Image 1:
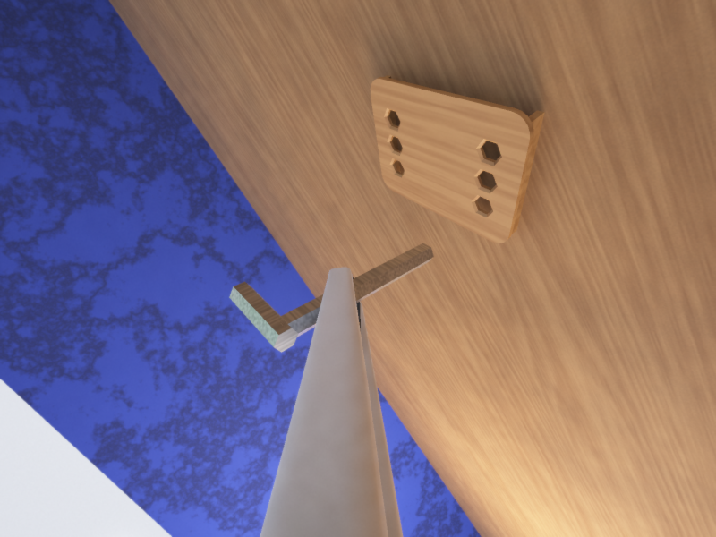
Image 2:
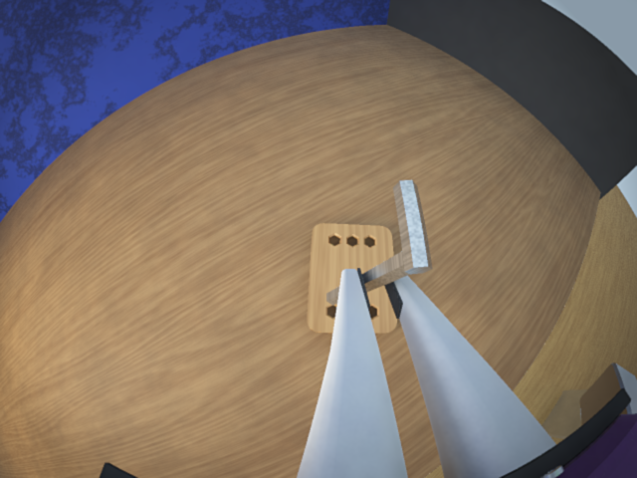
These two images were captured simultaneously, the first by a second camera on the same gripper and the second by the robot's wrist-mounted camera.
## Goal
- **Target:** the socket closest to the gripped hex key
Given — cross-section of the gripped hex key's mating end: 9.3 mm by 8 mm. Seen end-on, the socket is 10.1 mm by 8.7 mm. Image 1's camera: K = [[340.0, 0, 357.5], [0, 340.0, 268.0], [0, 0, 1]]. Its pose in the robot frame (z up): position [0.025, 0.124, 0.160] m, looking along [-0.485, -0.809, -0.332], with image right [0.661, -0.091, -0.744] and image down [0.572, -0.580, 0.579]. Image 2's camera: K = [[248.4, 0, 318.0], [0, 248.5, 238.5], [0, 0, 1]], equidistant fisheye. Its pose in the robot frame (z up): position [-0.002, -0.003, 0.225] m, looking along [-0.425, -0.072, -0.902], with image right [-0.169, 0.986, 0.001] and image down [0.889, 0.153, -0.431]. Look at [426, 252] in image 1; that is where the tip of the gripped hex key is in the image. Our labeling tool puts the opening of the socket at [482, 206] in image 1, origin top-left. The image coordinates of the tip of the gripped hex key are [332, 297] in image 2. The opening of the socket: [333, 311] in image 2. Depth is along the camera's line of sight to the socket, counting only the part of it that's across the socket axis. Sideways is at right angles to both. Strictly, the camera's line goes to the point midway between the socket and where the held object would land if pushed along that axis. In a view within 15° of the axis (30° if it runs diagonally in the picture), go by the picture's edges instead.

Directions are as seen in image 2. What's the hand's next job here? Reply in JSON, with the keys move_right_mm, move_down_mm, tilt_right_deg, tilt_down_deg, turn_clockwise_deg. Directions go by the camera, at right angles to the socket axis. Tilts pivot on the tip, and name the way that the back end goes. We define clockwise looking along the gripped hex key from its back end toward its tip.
{"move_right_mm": 2.7, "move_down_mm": 2.2, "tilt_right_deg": -18, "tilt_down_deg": -2, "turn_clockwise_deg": 2}
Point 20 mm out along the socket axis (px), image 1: [455, 229]
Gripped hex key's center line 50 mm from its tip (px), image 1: [342, 297]
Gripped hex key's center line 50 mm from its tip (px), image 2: [375, 277]
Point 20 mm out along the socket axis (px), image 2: [335, 306]
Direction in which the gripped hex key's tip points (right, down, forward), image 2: [-0.30, 0.37, 0.88]
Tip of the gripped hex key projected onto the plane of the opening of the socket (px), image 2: [329, 308]
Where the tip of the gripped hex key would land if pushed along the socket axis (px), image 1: [478, 209]
